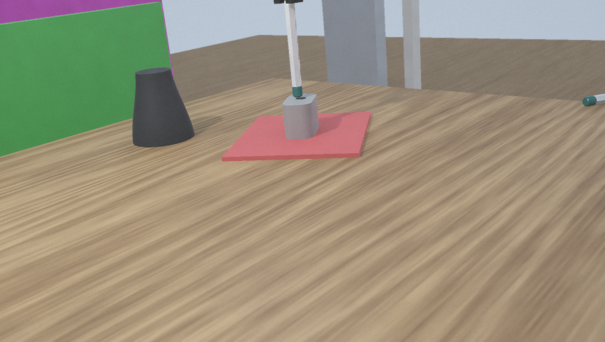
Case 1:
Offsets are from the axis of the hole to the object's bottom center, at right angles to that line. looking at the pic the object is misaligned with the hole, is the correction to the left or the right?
to the right
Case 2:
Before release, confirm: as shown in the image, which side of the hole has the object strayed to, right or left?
Left
